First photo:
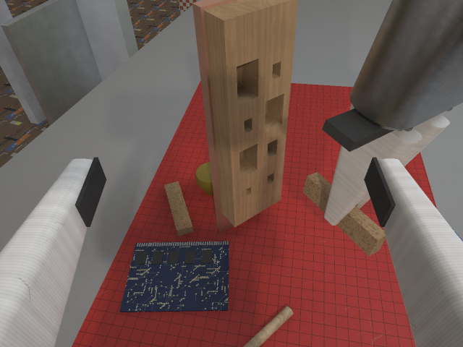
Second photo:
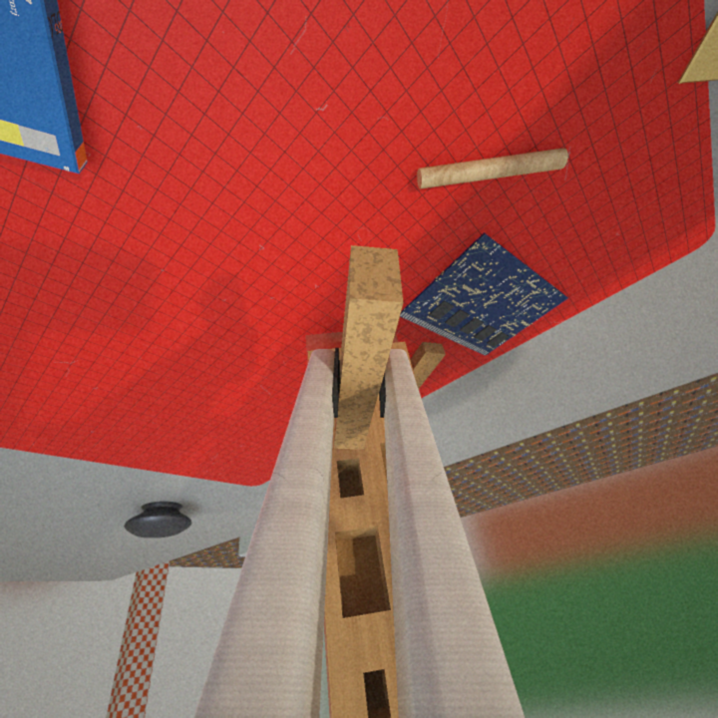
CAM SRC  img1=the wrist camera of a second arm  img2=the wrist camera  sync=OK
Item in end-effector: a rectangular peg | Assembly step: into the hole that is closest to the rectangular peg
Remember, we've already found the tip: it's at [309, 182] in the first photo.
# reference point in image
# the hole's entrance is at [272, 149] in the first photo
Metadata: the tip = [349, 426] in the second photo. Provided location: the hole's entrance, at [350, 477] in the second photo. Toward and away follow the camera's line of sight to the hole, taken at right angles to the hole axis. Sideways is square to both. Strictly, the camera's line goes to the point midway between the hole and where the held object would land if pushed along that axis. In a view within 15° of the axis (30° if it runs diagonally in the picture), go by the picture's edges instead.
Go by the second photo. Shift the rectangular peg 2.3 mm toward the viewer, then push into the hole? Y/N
No. Tilt the rectangular peg's tail end 4.7 deg to the left, pivoting on its tip. Roll it 7.9 deg anticlockwise, as seen from its tail end. Then make that move, and guide it straight in.

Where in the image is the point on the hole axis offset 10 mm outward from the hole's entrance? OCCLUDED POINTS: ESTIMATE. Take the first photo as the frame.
[281, 156]

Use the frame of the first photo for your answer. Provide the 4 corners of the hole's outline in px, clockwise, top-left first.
[267, 143], [277, 138], [276, 154], [267, 159]

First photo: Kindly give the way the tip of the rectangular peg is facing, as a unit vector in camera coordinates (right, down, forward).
[-0.52, -0.58, 0.63]

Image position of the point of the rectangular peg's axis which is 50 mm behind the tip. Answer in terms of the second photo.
[368, 312]

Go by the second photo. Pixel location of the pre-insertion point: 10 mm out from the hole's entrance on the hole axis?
[349, 468]

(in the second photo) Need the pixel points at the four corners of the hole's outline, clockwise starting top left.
[336, 460], [359, 457], [364, 495], [340, 498]

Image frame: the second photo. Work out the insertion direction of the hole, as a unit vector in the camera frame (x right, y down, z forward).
[-0.02, 0.60, 0.80]

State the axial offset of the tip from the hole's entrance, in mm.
39.7 mm

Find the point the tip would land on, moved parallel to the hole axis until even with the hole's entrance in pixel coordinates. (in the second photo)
[349, 471]

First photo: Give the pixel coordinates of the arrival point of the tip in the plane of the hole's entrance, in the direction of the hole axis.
[272, 151]
